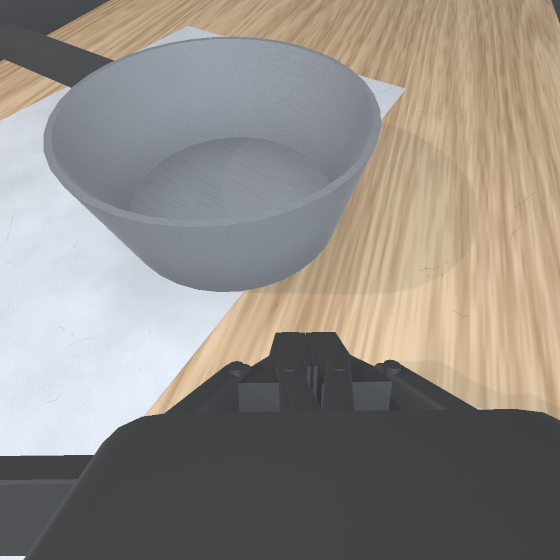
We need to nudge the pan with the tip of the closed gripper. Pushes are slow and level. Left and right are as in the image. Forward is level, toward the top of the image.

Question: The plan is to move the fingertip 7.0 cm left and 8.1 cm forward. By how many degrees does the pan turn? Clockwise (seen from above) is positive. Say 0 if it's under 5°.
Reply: 21

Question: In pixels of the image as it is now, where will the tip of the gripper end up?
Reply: (161, 198)

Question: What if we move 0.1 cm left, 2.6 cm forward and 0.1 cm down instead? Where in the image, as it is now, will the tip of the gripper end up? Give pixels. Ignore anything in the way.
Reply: (300, 293)

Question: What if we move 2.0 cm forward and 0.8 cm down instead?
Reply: (301, 312)

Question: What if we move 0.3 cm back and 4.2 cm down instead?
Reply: (299, 386)
